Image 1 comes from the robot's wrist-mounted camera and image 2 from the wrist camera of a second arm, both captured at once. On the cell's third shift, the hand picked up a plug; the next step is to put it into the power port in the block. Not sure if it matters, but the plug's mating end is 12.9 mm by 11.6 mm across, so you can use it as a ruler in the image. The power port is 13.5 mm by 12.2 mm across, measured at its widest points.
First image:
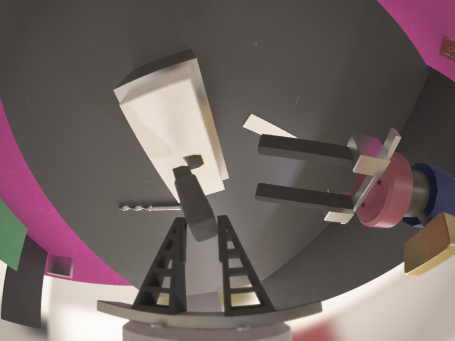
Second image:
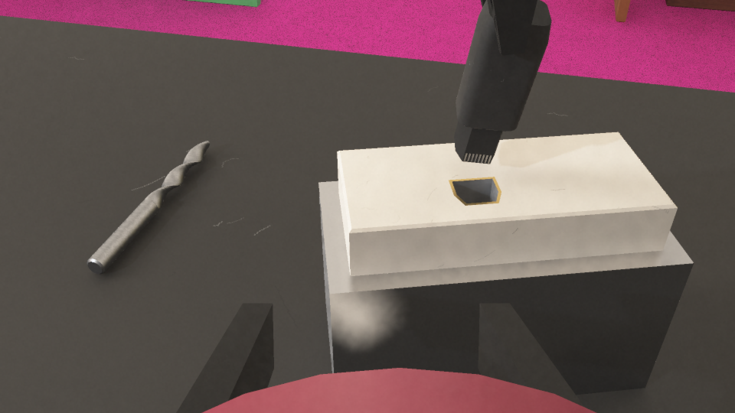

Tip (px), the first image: (182, 173)
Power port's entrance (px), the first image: (194, 161)
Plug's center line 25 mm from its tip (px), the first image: (191, 196)
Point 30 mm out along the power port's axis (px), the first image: (199, 193)
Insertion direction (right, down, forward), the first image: [-0.23, -0.68, 0.69]
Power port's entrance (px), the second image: (476, 191)
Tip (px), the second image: (474, 150)
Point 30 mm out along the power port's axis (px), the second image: (486, 108)
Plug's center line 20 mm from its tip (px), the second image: (489, 102)
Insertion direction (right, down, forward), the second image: [0.01, 0.79, 0.61]
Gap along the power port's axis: 8.8 mm
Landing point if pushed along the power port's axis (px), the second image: (472, 173)
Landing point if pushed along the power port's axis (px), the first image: (181, 164)

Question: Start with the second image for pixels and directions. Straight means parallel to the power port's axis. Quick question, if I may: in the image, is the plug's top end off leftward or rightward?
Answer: It is off 8° rightward.

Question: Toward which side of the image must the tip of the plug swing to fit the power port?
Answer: Right

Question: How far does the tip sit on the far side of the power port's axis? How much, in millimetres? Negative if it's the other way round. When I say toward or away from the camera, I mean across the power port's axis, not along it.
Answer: +9.9

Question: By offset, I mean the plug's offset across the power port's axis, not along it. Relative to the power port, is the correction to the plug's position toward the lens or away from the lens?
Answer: Toward the lens

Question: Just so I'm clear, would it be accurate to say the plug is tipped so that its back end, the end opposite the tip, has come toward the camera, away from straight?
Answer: Yes

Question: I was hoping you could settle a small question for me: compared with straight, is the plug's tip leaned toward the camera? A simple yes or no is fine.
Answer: No

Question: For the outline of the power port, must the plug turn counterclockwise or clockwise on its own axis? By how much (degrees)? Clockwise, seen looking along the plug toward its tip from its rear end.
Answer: 7 deg counterclockwise

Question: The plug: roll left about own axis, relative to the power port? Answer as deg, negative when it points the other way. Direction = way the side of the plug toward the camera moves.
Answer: +7

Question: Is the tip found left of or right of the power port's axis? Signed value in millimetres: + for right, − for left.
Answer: -2.1

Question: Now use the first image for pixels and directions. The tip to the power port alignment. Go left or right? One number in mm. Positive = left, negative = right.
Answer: -10.0

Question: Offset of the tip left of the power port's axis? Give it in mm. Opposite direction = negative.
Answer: +10.0
